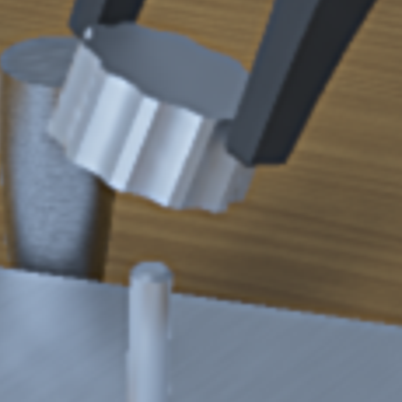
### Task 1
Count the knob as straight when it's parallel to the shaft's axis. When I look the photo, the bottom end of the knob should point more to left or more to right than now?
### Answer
right
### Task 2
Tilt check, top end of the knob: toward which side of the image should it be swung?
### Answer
Left
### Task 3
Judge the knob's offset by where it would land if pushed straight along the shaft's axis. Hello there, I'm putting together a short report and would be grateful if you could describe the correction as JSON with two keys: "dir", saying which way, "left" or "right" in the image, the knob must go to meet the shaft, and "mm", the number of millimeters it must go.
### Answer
{"dir": "right", "mm": 1.4}
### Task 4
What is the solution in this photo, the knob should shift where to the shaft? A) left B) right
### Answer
B
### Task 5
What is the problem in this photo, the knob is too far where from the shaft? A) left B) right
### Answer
A
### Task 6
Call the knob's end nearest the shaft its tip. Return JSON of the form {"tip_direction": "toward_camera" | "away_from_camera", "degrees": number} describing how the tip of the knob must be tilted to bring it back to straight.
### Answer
{"tip_direction": "away_from_camera", "degrees": 4}
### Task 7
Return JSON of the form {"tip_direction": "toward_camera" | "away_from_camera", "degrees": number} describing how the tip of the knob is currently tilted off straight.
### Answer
{"tip_direction": "toward_camera", "degrees": 4}
